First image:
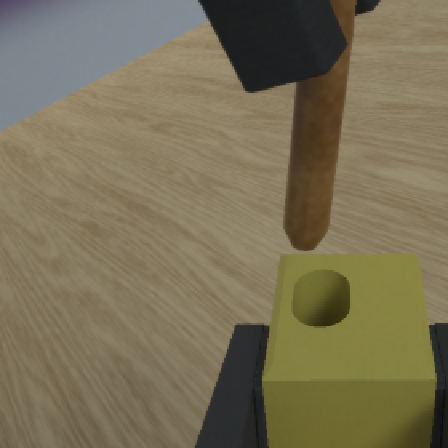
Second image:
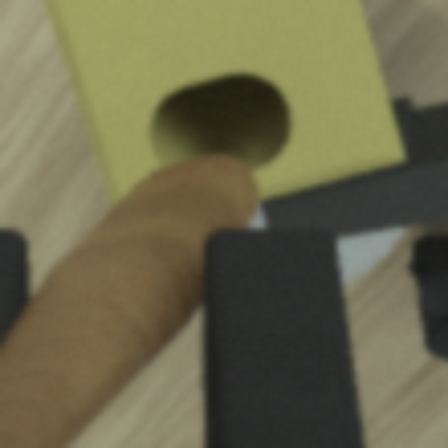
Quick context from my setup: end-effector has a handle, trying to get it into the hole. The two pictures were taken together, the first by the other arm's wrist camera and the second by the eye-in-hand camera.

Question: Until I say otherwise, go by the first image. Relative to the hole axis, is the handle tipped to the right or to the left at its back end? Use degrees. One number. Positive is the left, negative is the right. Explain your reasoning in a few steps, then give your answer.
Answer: Leading end at (304, 238)
20 mm back along its center line: (315, 135)
If it were straight, that would be at (300, 139)
The difference has a component of 15.8 px to the right
At about 6.22 px/mm, that's 15.8 / 6.22 = 2.5 mm
Its back end leans asin(2.5 / 20) = 7° that way, so its leading end points to the left
=> -7
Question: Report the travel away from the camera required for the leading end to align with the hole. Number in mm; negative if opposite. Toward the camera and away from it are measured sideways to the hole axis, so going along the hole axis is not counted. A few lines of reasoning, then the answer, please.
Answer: The first image: leading end at (304, 238), hole at (321, 296)
The second image: leading end at (203, 192), hole at (220, 128)
Let g be the gap along the axis, d the offset away from the first image's camera, and s the offset to the right in the first image
s ≈ -2.7 mm
In the first image it looks 9.9 mm out along the axis: 0.73 g + 0.68 d + 0.01 s = 9.9
In the second image it looks -0.8 mm across the axis (right is positive): -0.88 d - 0.47 s = -0.8
Solving: g = 11.4 mm, d = 2.4 mm
=> -2.4
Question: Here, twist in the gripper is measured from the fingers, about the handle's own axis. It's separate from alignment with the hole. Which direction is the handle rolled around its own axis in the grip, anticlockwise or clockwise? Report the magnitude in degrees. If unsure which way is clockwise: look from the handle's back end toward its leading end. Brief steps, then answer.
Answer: Across its leading end, its midline runs from (291, 237) to (317, 240)
Square in the fingers, that would run from (292, 235) to (317, 242)
So it's rolled about 16° anticlockwise
=> 16° anticlockwise
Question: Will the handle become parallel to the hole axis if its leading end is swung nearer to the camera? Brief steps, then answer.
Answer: If it were straight, the handle would be seen about 52° from end-on
It's seen about 56° from end-on
Its back end leans 56 - 52 = 4° further from the camera, so its leading end points nearer to the camera
=> No
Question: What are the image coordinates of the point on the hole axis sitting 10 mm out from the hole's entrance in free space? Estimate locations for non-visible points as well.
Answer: (320, 253)
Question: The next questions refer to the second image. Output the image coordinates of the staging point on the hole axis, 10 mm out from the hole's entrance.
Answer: (216, 154)
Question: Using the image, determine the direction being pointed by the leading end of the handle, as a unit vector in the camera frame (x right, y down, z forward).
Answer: [0.19, -0.14, 0.97]
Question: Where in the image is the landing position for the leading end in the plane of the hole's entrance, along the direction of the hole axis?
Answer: (207, 160)
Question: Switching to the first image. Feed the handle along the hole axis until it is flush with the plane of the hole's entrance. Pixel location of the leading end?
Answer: (306, 288)
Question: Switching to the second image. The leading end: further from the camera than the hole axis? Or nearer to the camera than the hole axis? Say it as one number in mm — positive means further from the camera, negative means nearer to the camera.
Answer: 3.5
